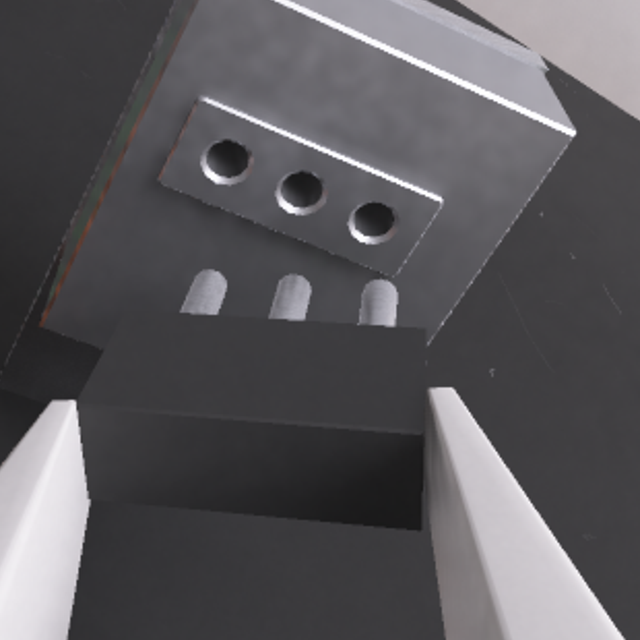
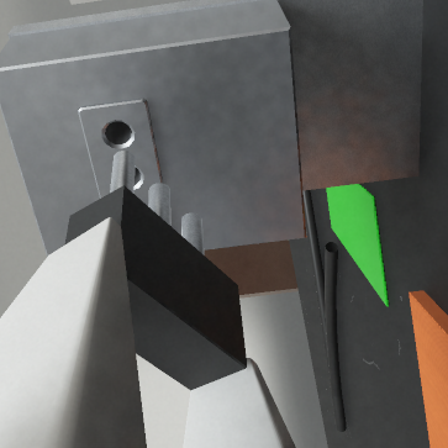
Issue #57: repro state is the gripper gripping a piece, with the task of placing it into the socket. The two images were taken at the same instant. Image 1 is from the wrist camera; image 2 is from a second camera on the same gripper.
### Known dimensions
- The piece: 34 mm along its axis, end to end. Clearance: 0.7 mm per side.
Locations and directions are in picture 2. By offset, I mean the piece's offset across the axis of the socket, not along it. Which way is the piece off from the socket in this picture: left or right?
right

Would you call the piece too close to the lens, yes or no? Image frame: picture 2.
Yes

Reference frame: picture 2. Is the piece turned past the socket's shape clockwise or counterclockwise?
counterclockwise

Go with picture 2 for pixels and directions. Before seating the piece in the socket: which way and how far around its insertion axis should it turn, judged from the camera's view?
clockwise 28°

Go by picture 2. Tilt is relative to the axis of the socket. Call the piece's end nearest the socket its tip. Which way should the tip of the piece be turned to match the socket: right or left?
Right

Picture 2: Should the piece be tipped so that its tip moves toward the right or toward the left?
Its tip should move toward the right.

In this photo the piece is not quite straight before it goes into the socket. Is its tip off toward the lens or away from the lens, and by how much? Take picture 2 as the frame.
Toward the lens, 10°

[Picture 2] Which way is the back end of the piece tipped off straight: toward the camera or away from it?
The back end is tipped away from the camera.
